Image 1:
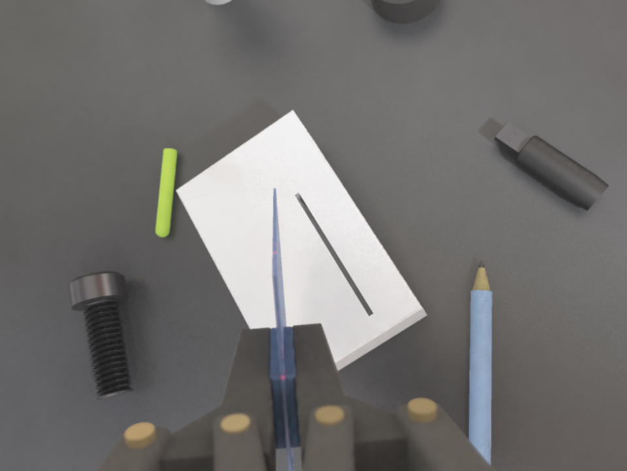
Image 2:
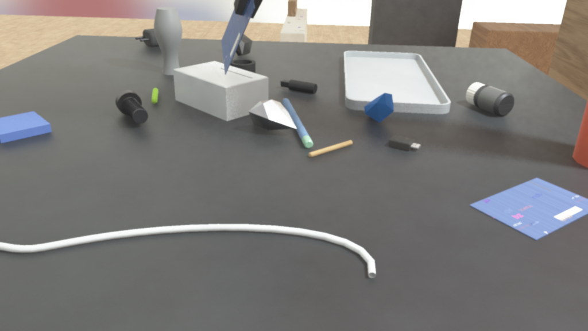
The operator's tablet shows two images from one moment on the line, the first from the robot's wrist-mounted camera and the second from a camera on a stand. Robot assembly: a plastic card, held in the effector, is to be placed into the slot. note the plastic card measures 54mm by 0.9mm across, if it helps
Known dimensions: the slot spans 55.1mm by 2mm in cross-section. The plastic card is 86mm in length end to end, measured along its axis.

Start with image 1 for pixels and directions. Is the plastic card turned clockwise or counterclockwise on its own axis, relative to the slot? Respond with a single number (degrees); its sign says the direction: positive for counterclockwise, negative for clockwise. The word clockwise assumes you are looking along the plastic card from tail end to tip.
-30
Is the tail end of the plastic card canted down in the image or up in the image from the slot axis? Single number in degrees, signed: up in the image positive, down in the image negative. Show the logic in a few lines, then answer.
Tip at (280,265)
50 mm back along its center line: (282,326)
If it were straight, that would be at (222,236)
The difference has a component of 88.3 px down in the image
At about 3.85 px/mm, that's 88.3 / 3.85 = 22.9 mm
Its tail end leans asin(22.9 / 50) = 27° that way, so its tip points up in the image
Answer: -27
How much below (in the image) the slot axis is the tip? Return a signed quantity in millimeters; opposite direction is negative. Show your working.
Tip at (280,265), slot at (332,251)
Gap along the axis ≈ 19.7 mm
Pushed straight in, it lands at (296,272)
Its miss has a component of 19.4 px down in the image
Scale that way ≈ 2.63 px/mm
Offset = 19.4 / 2.63 = 7.4 mm
Answer: 7.4
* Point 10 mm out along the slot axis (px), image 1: (326,247)
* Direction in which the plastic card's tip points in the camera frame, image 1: [-0.07, -0.27, 0.96]
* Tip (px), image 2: (223,57)
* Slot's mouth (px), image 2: (235,73)
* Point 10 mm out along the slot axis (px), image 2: (235,64)
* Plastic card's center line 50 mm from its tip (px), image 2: (238,20)
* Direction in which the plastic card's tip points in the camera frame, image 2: [-0.41, 0.59, 0.69]
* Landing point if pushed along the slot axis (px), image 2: (224,75)
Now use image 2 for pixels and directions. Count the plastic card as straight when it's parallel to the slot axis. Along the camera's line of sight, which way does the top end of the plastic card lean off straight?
Toward the camera
